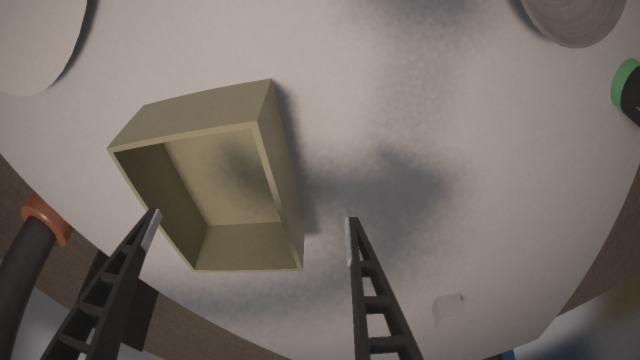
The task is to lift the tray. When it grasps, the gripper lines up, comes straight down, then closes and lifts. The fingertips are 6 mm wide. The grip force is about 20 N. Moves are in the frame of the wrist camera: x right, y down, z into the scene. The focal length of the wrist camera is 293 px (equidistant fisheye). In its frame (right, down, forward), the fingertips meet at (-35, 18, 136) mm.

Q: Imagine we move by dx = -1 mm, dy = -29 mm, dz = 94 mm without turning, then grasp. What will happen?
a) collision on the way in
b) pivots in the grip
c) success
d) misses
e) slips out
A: c

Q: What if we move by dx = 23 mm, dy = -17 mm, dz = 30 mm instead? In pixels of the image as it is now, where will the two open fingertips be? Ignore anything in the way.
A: (220, 179) and (380, 184)

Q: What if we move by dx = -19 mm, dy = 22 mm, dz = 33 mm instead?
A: (163, 240) and (307, 250)
